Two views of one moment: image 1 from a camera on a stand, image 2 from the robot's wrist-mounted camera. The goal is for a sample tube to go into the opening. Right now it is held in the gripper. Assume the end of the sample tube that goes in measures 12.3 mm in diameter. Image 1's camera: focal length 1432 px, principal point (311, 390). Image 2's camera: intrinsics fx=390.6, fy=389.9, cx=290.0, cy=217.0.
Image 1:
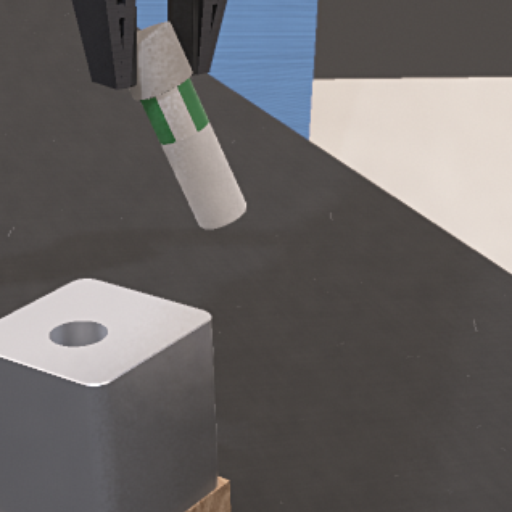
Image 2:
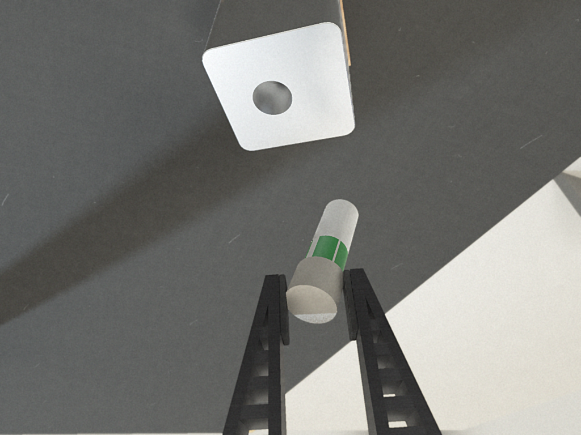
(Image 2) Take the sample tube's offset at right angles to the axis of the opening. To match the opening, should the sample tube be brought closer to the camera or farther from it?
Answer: Closer

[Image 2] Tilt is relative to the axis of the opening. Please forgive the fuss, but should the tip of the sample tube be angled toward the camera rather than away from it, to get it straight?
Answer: Yes

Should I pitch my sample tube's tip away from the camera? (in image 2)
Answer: No.

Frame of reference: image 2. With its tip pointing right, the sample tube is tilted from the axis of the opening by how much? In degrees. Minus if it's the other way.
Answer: +15

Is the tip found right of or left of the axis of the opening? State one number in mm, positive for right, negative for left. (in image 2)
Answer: +25.6

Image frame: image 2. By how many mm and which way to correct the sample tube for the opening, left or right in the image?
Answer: 25.6 mm left
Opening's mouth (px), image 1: (78, 333)
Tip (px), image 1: (224, 217)
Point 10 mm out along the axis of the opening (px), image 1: (75, 296)
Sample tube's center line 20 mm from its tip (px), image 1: (189, 142)
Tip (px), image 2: (341, 212)
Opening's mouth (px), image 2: (272, 98)
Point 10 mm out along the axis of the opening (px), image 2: (270, 115)
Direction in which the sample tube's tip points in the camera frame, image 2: [0.29, -0.56, 0.78]
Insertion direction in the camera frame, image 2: [0.03, -0.79, 0.61]
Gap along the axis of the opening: 30.9 mm
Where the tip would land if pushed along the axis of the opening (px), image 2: (338, 154)
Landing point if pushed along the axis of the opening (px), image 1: (228, 335)

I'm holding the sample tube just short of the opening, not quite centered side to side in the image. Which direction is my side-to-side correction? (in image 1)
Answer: Leftward.

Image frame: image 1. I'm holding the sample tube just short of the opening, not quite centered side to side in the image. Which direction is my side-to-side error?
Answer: Rightward.

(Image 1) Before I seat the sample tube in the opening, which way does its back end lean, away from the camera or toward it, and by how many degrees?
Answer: Away from the camera, by 4 degrees.

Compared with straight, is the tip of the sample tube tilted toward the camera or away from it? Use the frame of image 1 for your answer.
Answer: The tip is tilted 4° toward the camera.
